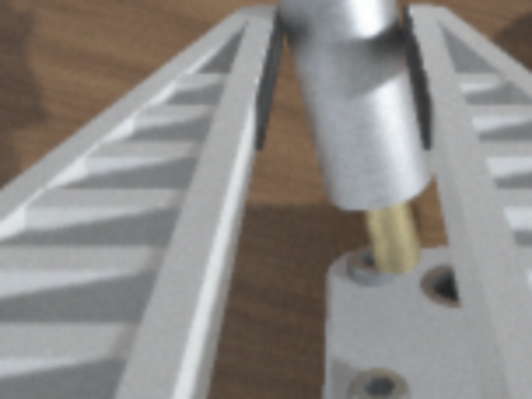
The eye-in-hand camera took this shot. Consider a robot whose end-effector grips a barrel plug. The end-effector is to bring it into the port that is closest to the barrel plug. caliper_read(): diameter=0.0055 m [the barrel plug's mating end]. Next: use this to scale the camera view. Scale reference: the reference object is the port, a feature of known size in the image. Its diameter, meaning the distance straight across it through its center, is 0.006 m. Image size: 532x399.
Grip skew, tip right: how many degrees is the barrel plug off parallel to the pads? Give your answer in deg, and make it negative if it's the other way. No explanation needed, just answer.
12.9
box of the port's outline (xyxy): [431, 270, 482, 301]
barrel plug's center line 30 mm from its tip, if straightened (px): (396, 14)
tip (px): (399, 264)

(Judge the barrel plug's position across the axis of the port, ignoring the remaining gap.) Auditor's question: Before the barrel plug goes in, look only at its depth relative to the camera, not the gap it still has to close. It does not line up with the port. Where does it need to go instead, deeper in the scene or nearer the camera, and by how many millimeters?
Deeper in the scene, 3.2 mm

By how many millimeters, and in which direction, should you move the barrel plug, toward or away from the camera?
3.2 mm away from the camera
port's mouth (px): (457, 285)

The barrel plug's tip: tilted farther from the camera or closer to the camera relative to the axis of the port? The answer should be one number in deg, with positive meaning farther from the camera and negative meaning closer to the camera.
1.6
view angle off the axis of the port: 55.9 deg
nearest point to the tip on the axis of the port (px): (457, 249)
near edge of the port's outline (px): (457, 301)
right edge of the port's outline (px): (482, 286)
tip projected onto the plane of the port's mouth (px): (400, 300)
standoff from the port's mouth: 4.6 mm
